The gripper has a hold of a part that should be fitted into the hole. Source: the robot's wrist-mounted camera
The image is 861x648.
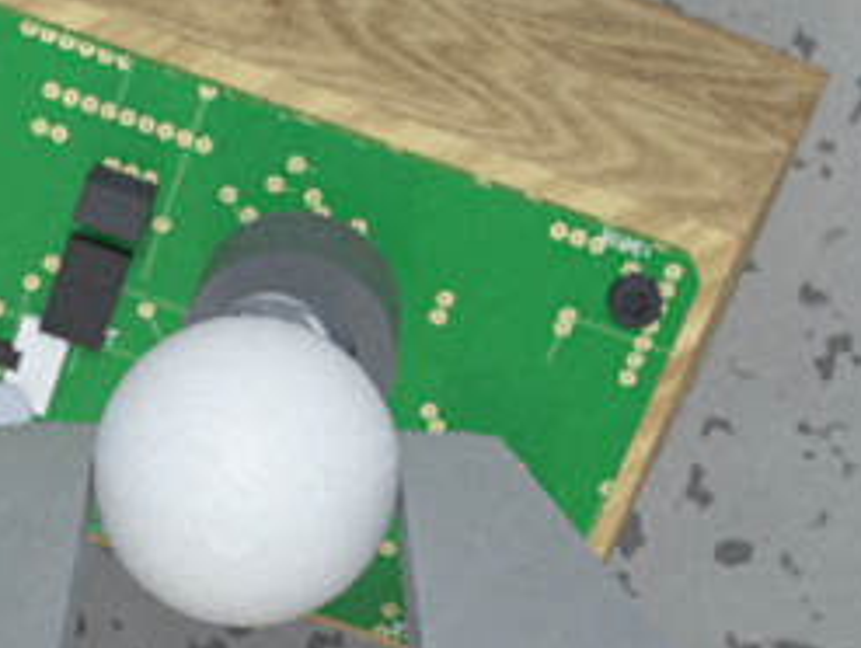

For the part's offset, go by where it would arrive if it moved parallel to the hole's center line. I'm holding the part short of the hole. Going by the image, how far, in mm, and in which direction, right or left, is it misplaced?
1.4 mm, left

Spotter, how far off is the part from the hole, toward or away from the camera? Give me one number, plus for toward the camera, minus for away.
+1.0 mm

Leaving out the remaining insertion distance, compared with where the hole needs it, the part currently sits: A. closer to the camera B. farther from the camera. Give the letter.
A
